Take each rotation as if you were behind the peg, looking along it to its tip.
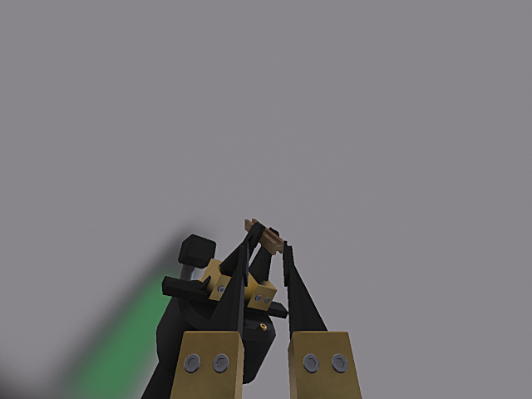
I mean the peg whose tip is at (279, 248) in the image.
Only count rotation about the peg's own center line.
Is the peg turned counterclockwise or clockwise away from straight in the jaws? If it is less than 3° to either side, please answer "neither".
Clockwise
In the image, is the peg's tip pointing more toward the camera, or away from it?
Toward
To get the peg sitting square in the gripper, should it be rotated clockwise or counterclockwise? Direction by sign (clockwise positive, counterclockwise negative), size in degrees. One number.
-27
